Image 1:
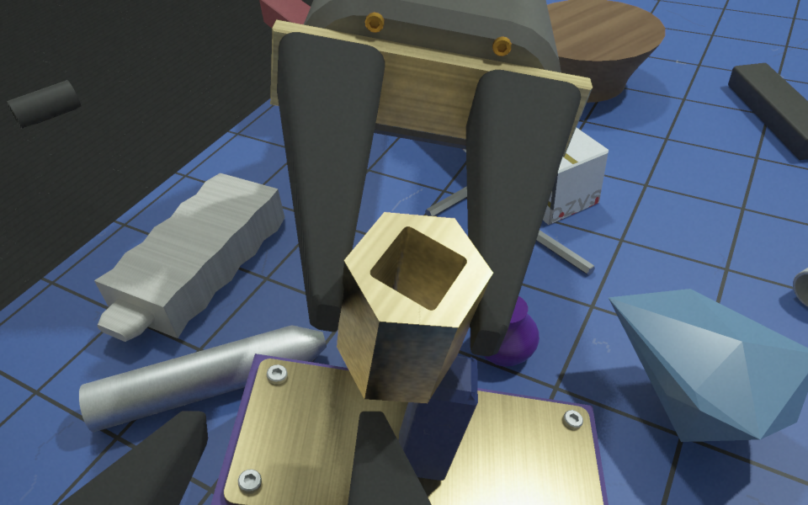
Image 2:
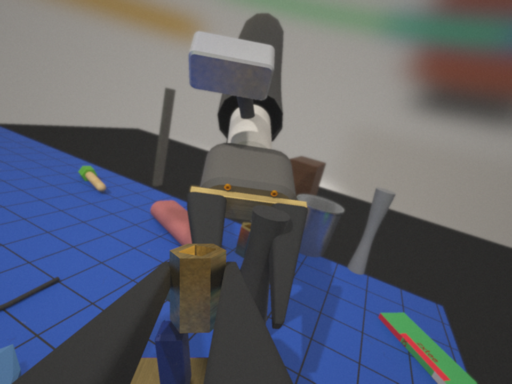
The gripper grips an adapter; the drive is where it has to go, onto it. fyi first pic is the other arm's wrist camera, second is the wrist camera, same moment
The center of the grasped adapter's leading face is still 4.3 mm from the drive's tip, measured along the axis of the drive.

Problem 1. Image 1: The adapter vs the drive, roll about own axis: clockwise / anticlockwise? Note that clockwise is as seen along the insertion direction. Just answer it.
clockwise

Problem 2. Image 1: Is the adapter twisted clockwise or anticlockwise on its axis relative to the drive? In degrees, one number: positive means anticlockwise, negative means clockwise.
-26

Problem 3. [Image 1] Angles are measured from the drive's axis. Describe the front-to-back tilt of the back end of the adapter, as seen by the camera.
Leaning toward the camera

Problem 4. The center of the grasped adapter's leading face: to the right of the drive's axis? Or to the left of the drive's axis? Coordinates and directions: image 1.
left

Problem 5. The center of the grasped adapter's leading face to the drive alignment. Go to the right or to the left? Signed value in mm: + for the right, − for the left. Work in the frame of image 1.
12.6
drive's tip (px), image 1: [451, 372]
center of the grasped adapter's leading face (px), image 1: [397, 352]
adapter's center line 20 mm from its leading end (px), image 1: [409, 305]
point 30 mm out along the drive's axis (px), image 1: [485, 279]
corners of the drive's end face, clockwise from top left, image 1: [429, 349], [474, 356], [475, 395], [427, 388]
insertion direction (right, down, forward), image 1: [-0.16, 0.71, 0.68]
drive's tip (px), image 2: [171, 327]
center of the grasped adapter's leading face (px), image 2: [197, 319]
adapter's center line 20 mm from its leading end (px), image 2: [197, 278]
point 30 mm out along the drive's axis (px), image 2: [165, 272]
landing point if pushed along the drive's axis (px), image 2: [198, 326]
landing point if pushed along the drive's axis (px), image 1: [394, 363]
